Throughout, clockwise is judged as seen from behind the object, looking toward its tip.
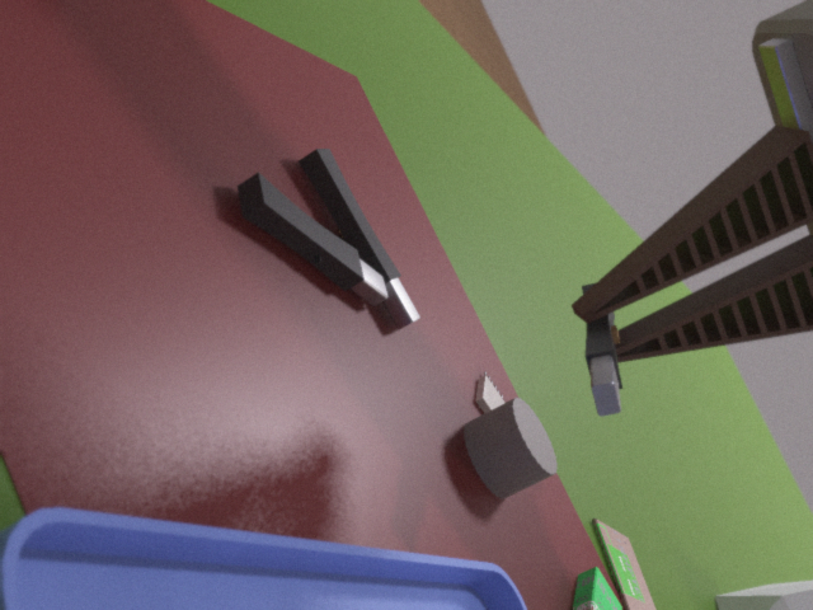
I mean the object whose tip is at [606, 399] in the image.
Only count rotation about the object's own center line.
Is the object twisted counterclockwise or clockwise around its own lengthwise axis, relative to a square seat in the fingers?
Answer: counterclockwise
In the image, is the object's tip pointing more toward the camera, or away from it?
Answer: toward
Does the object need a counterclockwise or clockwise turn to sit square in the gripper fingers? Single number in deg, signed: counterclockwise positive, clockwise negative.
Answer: -7
